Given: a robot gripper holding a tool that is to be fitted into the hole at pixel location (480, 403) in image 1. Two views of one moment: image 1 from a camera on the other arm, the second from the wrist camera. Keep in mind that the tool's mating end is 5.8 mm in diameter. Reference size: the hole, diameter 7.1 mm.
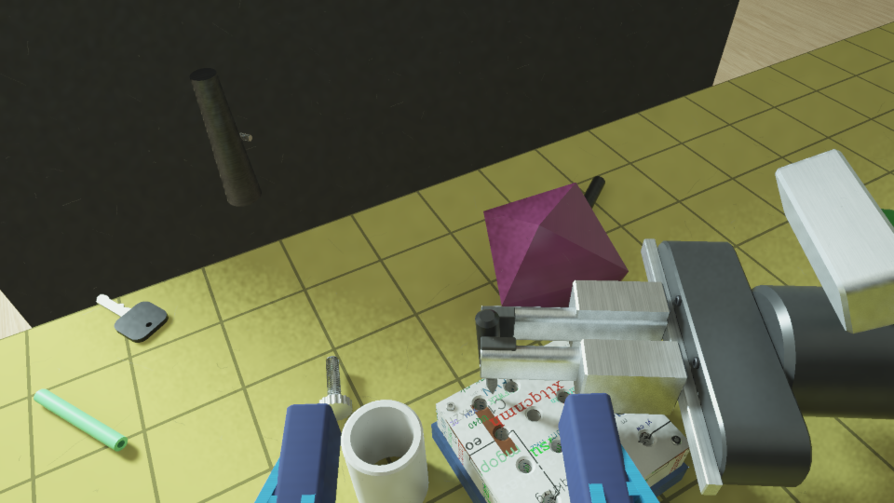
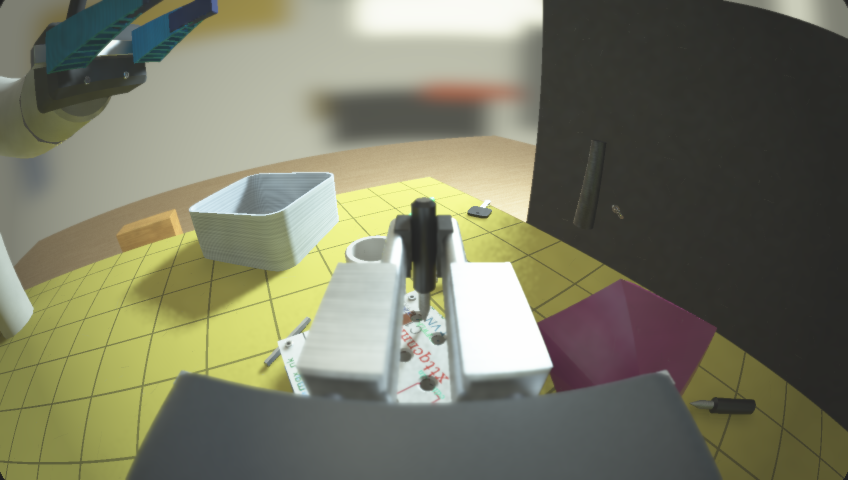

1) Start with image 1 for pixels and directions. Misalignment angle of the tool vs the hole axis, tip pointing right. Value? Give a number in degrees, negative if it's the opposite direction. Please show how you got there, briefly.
Tip at (492, 393)
50 mm back along its center line: (488, 335)
If it were straight, that would be at (495, 334)
The difference has a component of 7.3 px left
At about 2.21 px/mm, that's 7.3 / 2.21 = 3.3 mm
Its upper end leans asin(3.3 / 50) = 4° that way, so its tip points right
Answer: 4
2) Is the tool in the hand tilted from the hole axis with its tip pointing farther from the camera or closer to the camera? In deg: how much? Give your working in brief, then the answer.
If it were straight, the tool would be seen about 32° from end-on
It's seen about 31° from end-on
Its upper end leans 32 - 31 = 1° closer to the camera, so its tip points farther from the camera
Answer: farther, 1°
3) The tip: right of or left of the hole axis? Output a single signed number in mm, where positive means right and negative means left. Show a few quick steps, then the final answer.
Tip at (492, 393), hole at (480, 403)
Gap along the axis ≈ 2.2 mm
Pushed straight in, it lands at (492, 396)
Its miss has a component of 11.8 px right
Scale that way ≈ 1.95 px/mm
Offset = 11.8 / 1.95 = 6.1 mm
Answer: 6.1
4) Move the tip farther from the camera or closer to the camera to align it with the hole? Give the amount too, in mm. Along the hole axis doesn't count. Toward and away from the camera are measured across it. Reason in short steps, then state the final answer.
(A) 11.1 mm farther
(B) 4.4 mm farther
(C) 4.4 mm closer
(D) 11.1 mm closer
Image 1: tip at (492, 393), hole at (480, 403)
Image 2: tip at (424, 321), hole at (416, 316)
Let g be the gap along the axis, d the offset away from image 1's camera, and s the offset to the right in image 1
s ≈ 6.1 mm
In image 1 it looks 4.8 mm out along the axis: 0.51 g + 0.86 d - 0.02 s = 4.8
In image 2 it looks -2.7 mm out along the axis: 0.73 g - 0.04 d - 0.68 s = -2.7
Solving: g = 2.2 mm, d = 4.4 mm
Answer: C
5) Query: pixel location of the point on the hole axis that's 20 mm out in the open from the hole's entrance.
(481, 381)
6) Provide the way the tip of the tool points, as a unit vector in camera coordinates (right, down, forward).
[0.09, 0.70, 0.71]
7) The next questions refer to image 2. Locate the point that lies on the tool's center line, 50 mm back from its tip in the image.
(423, 231)
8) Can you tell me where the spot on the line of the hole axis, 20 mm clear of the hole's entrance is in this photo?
(416, 286)
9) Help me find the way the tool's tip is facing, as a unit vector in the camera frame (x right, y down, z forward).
[0.01, 0.91, 0.41]
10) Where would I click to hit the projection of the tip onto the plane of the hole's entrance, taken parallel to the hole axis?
(424, 324)
